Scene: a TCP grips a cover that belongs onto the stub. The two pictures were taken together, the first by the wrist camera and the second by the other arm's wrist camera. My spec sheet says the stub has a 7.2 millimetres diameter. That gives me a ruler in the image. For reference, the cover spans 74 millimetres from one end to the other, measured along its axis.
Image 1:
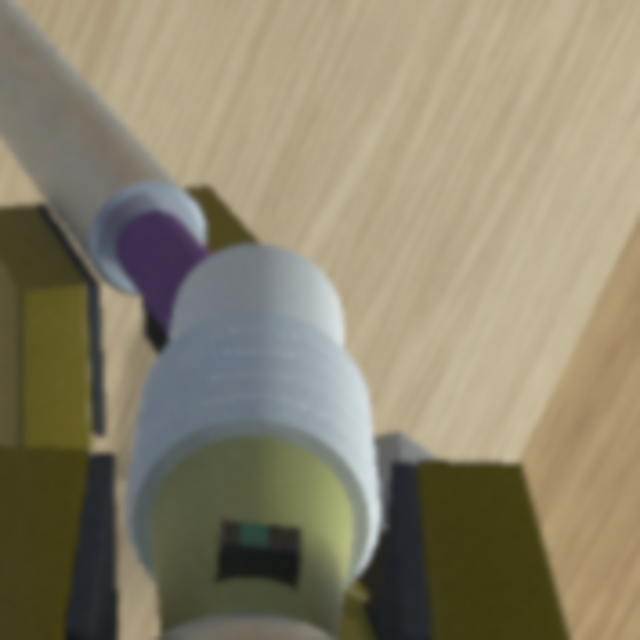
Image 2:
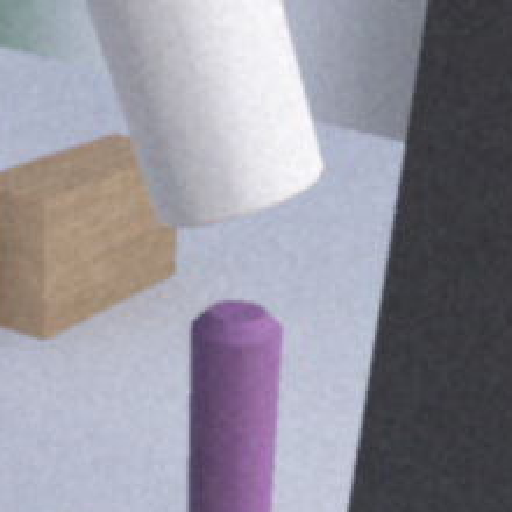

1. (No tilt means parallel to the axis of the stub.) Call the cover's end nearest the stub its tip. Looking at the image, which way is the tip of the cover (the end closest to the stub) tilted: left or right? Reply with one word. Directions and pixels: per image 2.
right
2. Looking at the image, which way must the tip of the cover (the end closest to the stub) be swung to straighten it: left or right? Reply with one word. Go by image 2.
left
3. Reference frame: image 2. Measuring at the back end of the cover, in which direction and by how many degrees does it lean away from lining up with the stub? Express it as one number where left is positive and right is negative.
+19.5°
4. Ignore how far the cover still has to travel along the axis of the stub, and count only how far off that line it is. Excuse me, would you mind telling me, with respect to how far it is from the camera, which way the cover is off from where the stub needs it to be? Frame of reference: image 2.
Too far from the camera
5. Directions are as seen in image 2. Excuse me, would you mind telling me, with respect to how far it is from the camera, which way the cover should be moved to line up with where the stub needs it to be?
Nearer the camera
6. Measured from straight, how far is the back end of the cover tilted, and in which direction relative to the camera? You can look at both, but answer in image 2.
1.9°, away from the camera
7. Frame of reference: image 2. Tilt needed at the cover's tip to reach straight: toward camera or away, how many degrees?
Away, 1.9°
